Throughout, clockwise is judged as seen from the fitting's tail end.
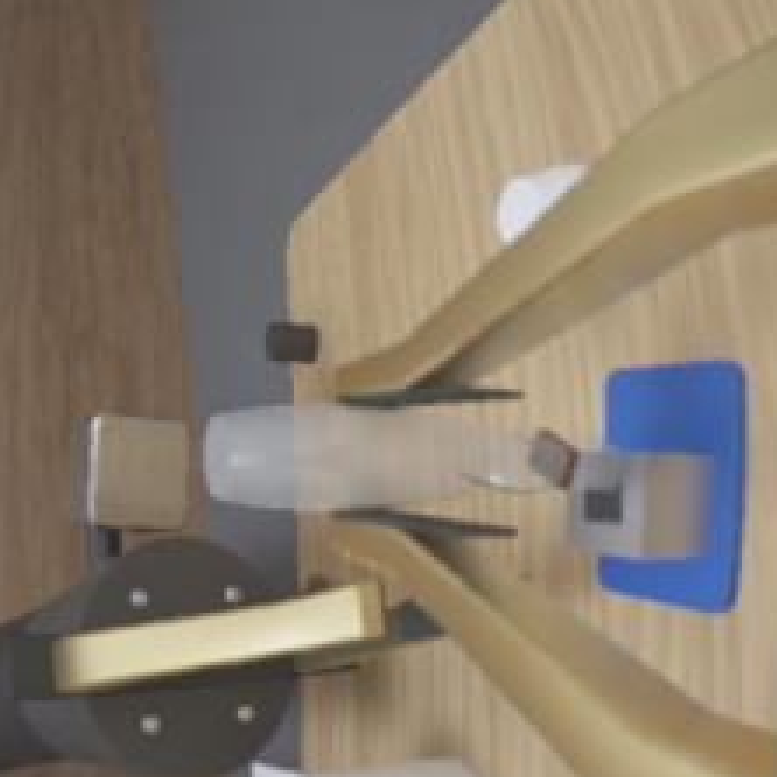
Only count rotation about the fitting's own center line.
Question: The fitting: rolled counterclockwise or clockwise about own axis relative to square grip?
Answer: Clockwise
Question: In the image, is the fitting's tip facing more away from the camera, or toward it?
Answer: Away
